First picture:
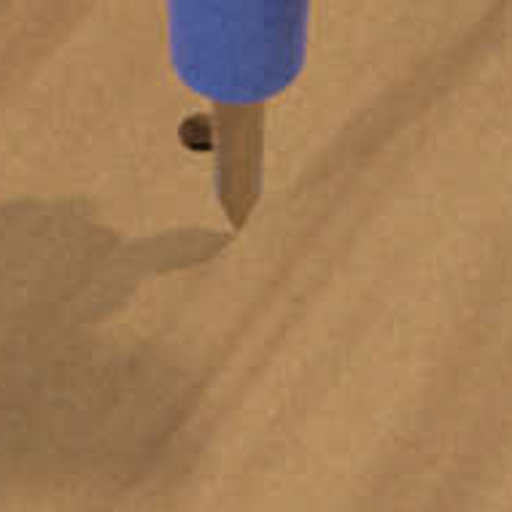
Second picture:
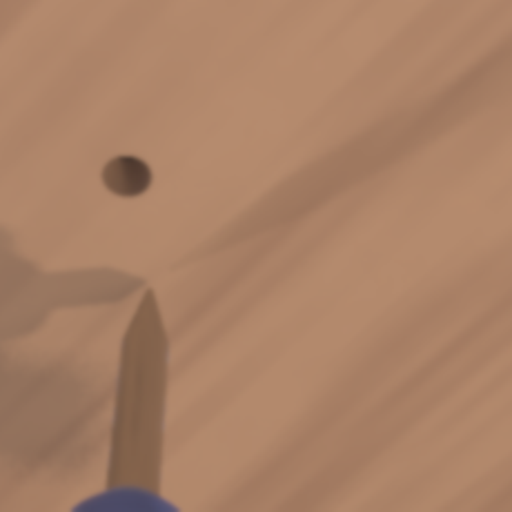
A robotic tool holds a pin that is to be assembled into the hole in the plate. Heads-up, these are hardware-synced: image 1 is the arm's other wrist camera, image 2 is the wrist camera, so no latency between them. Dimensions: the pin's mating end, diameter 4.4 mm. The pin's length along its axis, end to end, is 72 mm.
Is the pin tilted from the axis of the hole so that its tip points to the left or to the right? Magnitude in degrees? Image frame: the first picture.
0 degrees

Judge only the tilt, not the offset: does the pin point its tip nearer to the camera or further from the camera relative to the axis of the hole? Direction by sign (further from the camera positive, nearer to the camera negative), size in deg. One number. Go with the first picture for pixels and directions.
0

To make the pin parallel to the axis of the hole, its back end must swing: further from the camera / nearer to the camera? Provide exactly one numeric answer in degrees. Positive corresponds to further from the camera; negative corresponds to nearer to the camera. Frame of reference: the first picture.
0

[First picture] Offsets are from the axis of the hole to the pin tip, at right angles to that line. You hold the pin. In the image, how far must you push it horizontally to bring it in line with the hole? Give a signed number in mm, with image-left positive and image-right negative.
+3.2 mm

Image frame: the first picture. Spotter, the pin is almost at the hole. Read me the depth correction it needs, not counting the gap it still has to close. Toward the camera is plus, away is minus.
-11.8 mm

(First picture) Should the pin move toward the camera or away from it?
away
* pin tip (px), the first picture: [238, 228]
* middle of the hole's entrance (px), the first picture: [201, 132]
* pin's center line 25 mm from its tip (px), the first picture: [238, 51]
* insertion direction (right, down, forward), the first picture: [0.00, 0.51, 0.86]
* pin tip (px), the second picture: [150, 290]
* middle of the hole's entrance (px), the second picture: [126, 176]
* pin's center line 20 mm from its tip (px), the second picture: [133, 480]
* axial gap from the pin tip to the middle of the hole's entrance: 1.2 mm
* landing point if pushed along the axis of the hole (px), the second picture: [150, 281]
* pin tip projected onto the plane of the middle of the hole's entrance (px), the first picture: [238, 235]

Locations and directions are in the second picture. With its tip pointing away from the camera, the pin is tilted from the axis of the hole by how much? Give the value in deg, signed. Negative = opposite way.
0
